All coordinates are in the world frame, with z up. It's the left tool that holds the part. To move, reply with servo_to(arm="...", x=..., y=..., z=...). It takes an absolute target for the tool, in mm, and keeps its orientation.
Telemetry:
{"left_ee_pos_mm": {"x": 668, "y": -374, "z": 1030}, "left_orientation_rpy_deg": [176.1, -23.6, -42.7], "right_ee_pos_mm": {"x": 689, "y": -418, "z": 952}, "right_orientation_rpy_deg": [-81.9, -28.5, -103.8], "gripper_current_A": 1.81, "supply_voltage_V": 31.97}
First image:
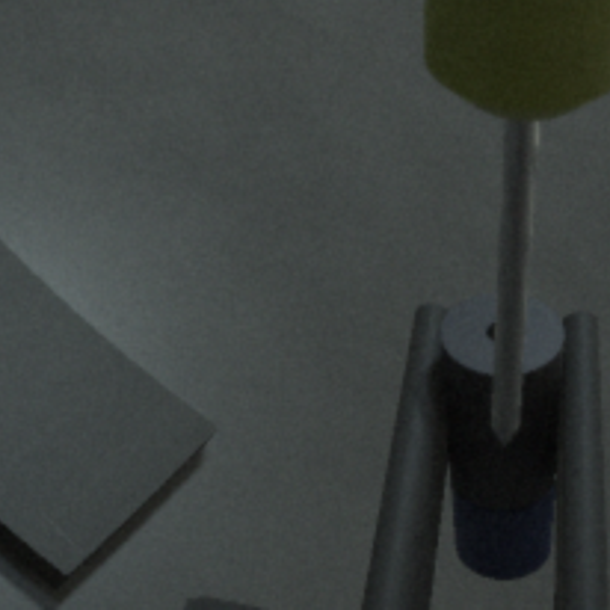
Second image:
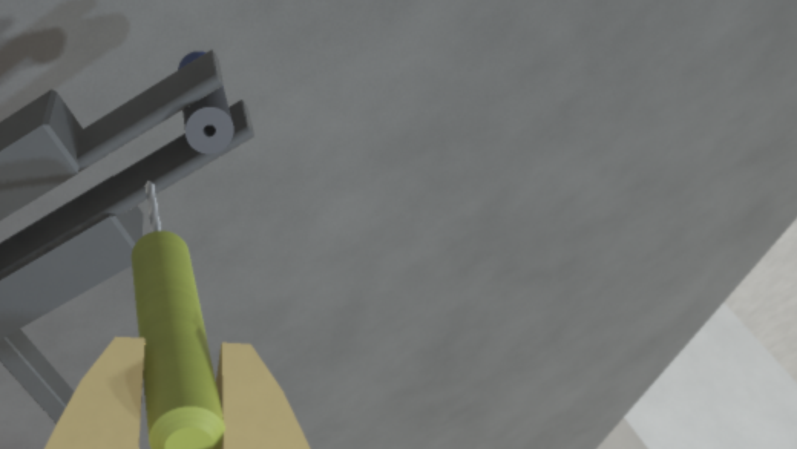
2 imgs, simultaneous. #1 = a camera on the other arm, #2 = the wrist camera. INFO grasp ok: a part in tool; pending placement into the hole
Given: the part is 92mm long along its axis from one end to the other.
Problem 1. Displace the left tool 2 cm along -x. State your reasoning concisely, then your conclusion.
Now at {"x": 668, "y": -374, "z": 1030}
Move by {"x": -20, "y": 0, "z": 0}
x: 668 - 20 = 648
y: -374 + 0 = -374
z: 1030 + 0 = 1030
Answer: servo_to(arm="left", x=648, y=-374, z=1030)
